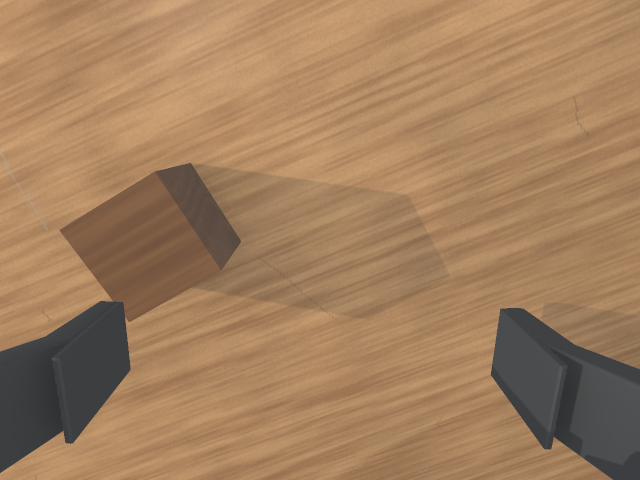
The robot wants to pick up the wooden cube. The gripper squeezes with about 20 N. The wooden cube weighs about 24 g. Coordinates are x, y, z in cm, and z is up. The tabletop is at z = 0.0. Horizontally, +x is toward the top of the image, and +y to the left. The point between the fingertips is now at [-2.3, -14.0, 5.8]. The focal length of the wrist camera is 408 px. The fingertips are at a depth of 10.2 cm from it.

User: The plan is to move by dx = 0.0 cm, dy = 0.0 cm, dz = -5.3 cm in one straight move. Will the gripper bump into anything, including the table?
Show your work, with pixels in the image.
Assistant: Path of the gripper's tip: [312, 339] to [313, 270]
Height above the table: 5.8 cm to 0.5 cm
After 2.5 cm, a finger hits the wooden cube at [163, 303].
Answer: Yes.

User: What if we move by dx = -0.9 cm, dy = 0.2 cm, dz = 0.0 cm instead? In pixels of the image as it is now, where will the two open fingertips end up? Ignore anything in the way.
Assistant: [126, 368] and [485, 373]

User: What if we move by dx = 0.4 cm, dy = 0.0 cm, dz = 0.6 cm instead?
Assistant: [114, 333] and [507, 339]
